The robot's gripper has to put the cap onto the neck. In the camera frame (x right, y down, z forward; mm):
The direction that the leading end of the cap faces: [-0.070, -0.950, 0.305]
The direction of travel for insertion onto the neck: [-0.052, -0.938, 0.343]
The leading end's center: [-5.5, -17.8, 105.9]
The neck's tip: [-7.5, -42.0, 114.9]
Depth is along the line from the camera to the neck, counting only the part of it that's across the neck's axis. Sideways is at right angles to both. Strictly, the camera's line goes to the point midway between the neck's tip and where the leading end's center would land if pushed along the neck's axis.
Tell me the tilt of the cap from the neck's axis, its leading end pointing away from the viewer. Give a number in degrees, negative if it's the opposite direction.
-2
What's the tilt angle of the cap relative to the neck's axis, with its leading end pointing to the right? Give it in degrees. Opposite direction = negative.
-1
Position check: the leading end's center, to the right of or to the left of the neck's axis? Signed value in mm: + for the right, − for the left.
0.6
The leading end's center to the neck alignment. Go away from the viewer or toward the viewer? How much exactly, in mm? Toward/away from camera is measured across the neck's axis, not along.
0.2 mm away
